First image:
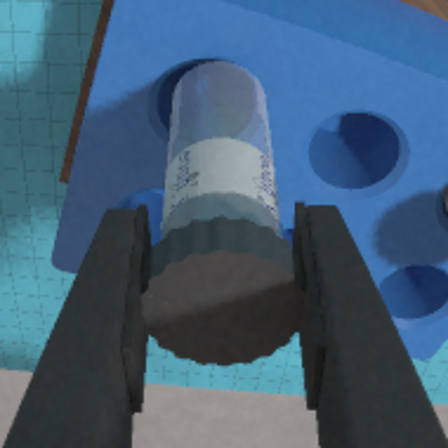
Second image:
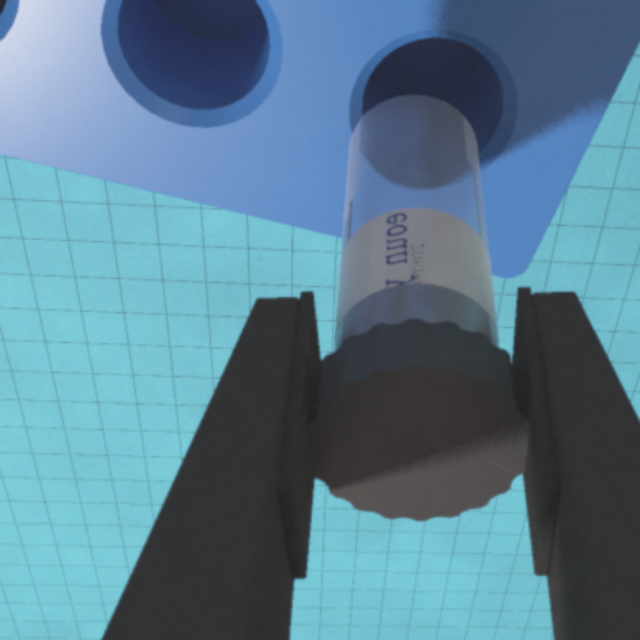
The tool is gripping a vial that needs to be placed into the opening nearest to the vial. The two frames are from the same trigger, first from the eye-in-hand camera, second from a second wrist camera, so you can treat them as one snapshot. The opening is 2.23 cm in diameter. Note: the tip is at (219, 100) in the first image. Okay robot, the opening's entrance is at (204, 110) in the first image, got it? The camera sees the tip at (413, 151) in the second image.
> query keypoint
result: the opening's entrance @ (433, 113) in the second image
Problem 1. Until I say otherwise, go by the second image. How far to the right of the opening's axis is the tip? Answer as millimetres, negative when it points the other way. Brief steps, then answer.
Tip at (413, 151), opening at (433, 113)
Gap along the axis ≈ 3.4 mm
Pushed straight in, it lands at (412, 141)
Its miss has a component of 24.5 px to the left
Scale that way ≈ 6.36 px/mm
Offset = 24.5 / 6.36 = 3.9 mm
So: -3.9

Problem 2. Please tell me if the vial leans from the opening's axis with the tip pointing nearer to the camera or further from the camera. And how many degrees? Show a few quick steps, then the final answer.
Tip at (413, 151)
50 mm back along its center line: (416, 365)
If it were straight, that would be at (433, 360)
The difference has a component of 3.3 px further from the camera
At about 6.29 px/mm, that's 3.3 / 6.29 = 0.5 mm
Its back end leans asin(0.5 / 50) = 1° that way, so its tip points nearer to the camera
So: Nearer, 1°

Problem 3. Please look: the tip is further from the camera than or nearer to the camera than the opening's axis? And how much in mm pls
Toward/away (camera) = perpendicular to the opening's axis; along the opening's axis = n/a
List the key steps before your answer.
The second image: tip at (413, 151), opening at (433, 113)
The first image: tip at (219, 100), opening at (204, 110)
Let g be the gap along the axis, d the offset away from the second image's camera, and s the offset to the right in the second image
s ≈ -3.8 mm
In the second image it looks 5.2 mm out along the axis: 0.46 g + 0.89 d + 0.02 s = 5.2
In the first image it looks -2.5 mm out along the axis: 0.52 g - 0.84 d + 0.17 s = -2.5
Solving: g = 3.3 mm, d = 4.2 mm
So: Further, 4.2 mm

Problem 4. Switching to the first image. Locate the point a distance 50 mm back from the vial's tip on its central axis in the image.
(221, 251)

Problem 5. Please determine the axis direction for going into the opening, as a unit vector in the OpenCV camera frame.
[0.04, -0.71, 0.70]

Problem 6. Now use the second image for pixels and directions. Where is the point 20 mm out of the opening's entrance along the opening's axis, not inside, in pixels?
(442, 180)

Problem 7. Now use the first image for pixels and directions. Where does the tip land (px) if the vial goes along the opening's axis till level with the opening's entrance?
(219, 92)

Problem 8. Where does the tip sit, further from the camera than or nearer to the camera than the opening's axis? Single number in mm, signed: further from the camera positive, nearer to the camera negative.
-4.9

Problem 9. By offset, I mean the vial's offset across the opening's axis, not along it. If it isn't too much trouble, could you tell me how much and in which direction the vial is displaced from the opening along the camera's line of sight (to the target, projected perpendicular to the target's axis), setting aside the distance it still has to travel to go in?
4.9 mm toward the camera
